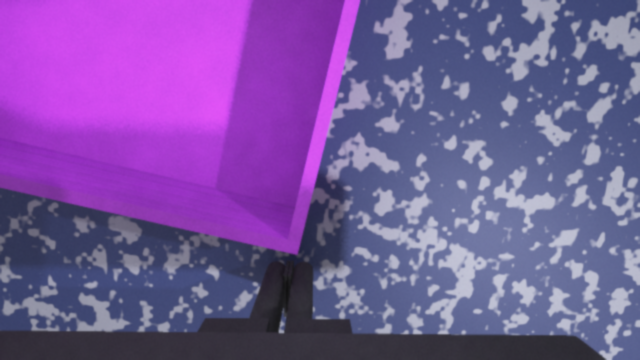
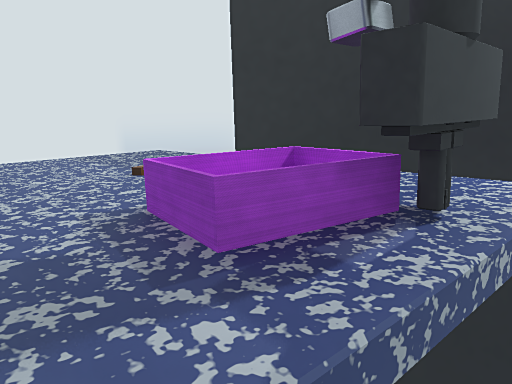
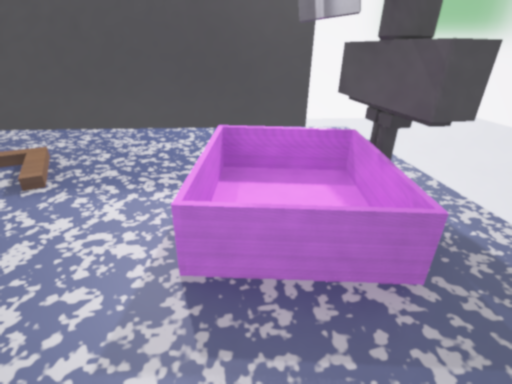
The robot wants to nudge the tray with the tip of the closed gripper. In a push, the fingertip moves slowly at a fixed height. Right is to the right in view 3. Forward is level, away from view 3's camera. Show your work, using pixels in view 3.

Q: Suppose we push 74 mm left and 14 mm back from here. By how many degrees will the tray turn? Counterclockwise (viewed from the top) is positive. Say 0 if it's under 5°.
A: Center of mass: (291, 191)
Path: (376, 165) to (305, 169)
Looking along the push, its line passes 58 mm right of the center of mass.
Pushing on the right turns it counterclockwise.
Answer: 20
